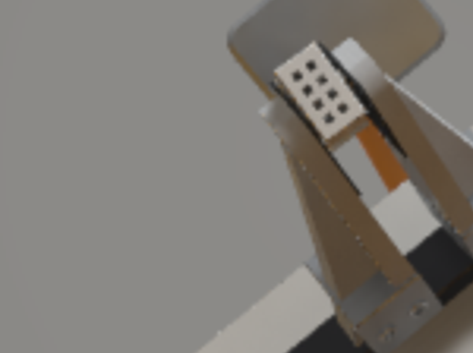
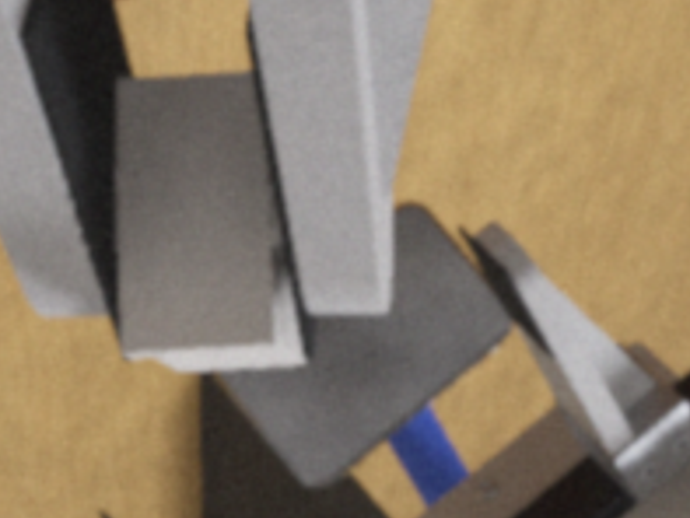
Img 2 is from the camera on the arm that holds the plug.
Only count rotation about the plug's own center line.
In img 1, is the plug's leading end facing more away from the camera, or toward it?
Toward
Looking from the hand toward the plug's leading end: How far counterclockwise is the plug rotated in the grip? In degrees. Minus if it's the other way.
+2.7
